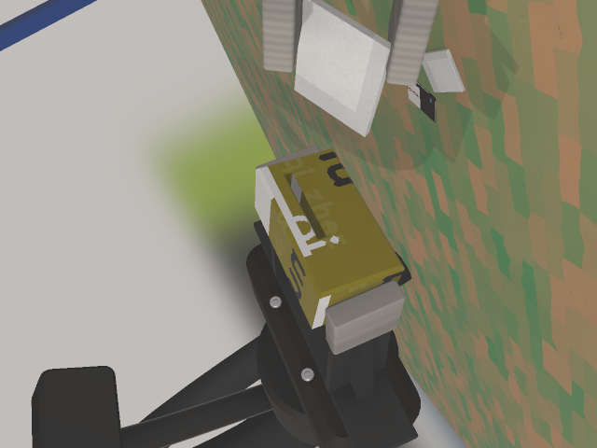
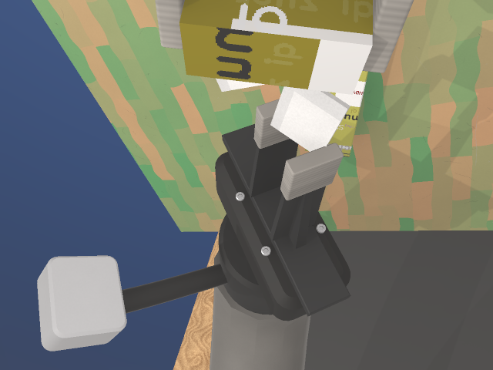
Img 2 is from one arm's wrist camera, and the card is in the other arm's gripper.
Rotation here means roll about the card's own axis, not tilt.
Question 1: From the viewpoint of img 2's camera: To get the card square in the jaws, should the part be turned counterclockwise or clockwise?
clockwise
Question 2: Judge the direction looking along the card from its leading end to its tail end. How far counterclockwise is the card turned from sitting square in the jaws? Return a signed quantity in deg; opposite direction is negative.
31
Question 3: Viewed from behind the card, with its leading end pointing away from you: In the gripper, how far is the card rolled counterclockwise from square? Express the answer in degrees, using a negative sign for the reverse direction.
-31
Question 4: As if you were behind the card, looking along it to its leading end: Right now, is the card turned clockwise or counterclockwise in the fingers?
clockwise
